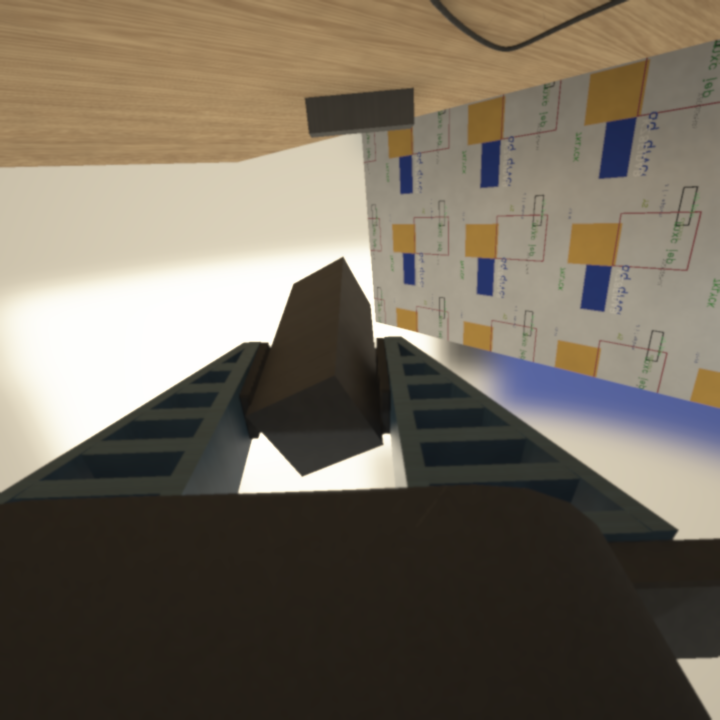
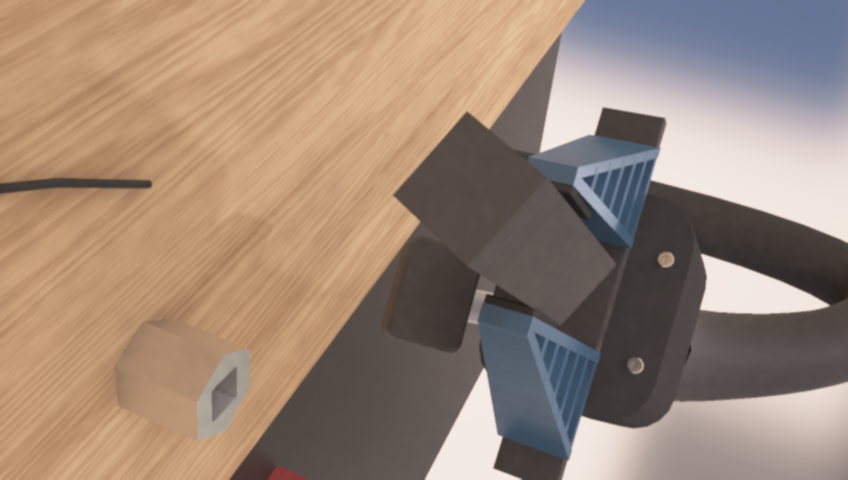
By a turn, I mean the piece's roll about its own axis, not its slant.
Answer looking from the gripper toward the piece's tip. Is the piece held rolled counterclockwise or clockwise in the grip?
Counterclockwise
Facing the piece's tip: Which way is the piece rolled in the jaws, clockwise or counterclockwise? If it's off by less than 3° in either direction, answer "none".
Clockwise
